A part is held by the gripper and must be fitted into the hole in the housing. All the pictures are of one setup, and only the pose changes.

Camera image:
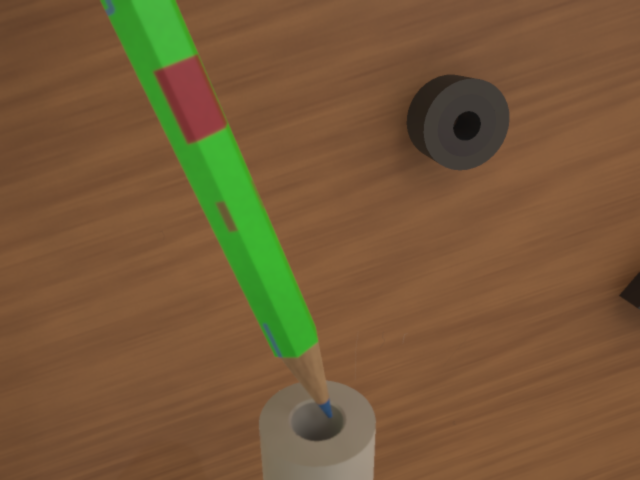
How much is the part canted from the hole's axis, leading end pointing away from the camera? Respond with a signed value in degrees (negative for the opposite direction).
2

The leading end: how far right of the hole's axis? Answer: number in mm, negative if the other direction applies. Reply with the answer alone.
2

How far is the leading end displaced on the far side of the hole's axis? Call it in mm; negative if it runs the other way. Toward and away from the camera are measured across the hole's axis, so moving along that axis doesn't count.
0

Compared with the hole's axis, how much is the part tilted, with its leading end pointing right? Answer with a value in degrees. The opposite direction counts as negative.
19

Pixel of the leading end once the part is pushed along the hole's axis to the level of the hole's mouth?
[330, 417]

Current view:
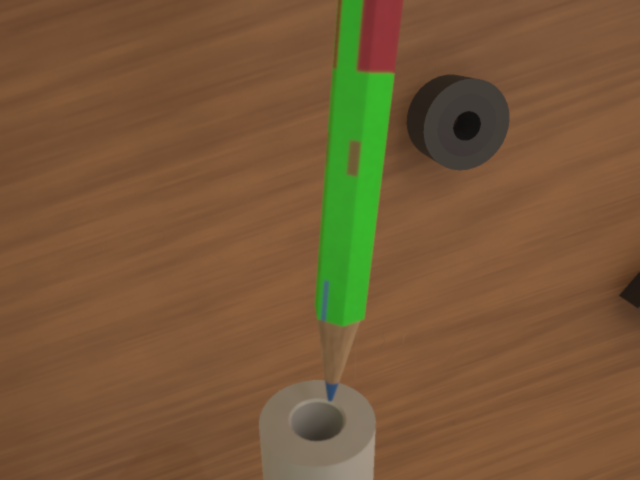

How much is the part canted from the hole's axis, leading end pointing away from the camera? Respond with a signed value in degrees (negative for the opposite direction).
-1

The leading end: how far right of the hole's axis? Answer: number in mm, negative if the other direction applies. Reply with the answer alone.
2

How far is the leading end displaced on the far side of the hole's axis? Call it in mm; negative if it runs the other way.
-1

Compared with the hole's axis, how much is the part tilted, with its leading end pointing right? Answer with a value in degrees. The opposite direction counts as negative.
-5

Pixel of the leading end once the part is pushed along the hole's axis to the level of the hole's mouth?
[330, 424]

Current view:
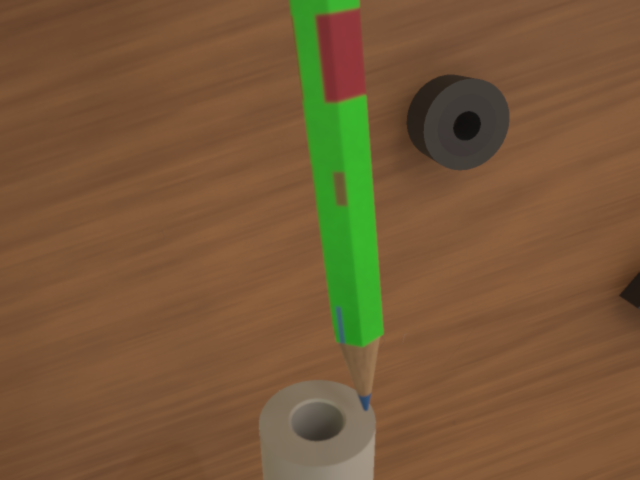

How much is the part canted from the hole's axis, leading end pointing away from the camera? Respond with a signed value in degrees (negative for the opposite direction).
5

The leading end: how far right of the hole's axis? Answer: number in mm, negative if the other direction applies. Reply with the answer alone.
7

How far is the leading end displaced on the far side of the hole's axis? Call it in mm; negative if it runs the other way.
-1

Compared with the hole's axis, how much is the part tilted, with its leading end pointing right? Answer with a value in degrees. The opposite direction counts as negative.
6

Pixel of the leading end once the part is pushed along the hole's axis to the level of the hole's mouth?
[365, 423]

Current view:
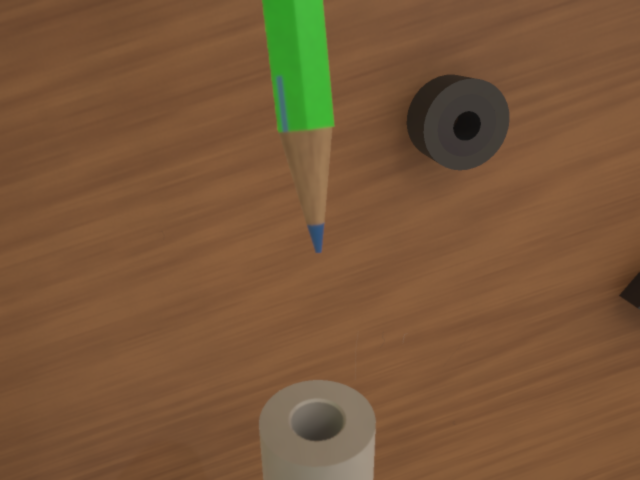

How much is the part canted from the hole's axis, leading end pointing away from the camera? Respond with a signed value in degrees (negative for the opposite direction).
-9

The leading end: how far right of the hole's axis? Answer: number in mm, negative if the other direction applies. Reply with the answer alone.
1

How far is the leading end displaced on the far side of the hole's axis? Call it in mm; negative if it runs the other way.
-3

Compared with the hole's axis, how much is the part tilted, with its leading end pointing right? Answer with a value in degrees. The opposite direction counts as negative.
5

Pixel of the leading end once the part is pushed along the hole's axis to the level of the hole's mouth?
[321, 432]

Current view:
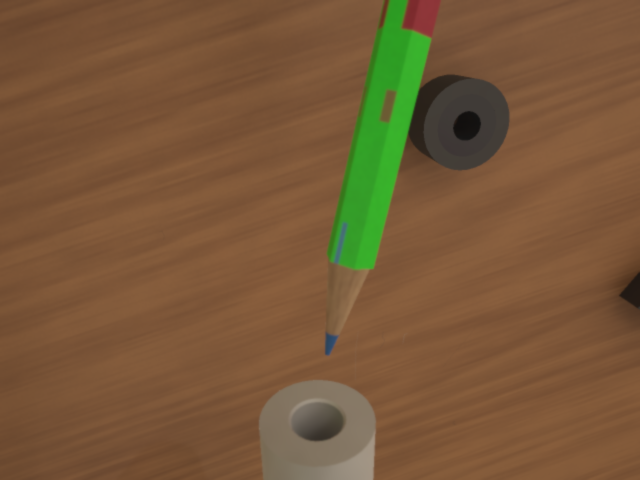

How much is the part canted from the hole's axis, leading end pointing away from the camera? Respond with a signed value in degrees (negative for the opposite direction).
-10

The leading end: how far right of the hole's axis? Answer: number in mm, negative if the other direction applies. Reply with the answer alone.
2

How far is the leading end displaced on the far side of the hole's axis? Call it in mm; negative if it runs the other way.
3

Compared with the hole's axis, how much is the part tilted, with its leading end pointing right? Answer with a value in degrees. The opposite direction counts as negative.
-13

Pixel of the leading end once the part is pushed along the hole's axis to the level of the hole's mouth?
[327, 404]

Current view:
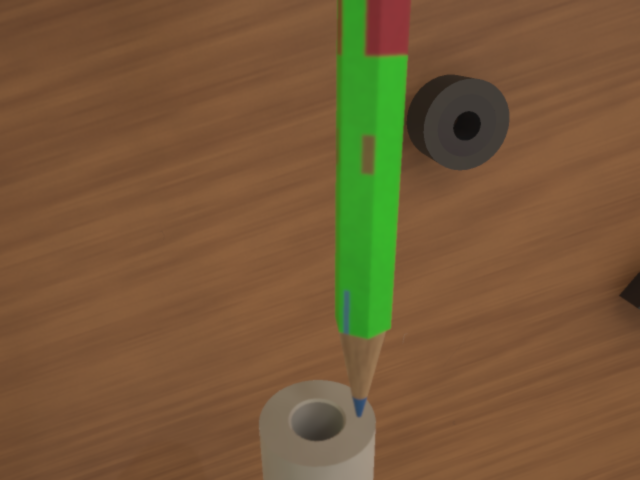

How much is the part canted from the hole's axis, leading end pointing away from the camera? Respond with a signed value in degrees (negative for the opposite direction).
0

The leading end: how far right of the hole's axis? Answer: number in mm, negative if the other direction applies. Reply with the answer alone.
6

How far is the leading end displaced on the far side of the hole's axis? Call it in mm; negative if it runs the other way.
-6

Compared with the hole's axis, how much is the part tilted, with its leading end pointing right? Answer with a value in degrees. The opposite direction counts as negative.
0

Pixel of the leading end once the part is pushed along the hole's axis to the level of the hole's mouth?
[358, 450]

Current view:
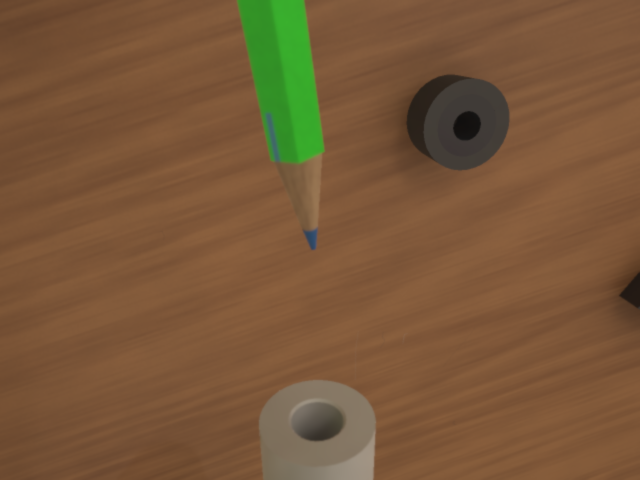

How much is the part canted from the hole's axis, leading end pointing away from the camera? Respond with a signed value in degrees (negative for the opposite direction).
13

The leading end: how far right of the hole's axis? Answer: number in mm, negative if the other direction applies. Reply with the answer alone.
0

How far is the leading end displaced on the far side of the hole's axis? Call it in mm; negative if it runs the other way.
3

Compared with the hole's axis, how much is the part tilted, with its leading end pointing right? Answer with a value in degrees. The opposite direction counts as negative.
7

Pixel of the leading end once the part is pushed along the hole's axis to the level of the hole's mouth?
[316, 402]

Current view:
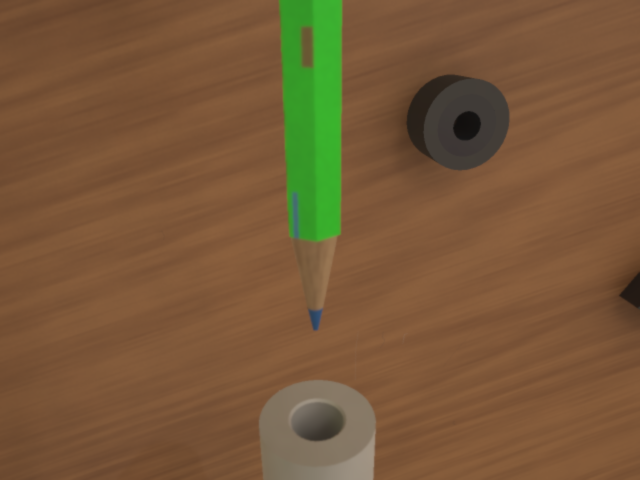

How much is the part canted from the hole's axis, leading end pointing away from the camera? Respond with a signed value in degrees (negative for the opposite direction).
0

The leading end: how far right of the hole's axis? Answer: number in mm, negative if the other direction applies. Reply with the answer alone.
0

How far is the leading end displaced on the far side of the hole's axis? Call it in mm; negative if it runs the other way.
0

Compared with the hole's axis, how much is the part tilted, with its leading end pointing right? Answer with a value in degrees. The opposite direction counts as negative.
0

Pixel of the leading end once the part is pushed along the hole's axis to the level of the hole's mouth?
[317, 418]
